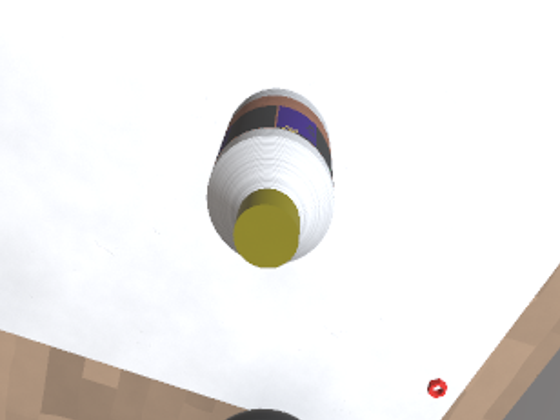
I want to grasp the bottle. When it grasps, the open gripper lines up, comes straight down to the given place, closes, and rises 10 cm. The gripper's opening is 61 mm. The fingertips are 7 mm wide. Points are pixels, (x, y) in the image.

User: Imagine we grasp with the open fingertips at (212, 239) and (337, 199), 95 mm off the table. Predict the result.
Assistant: It's held firmly, and lifts cleanly.
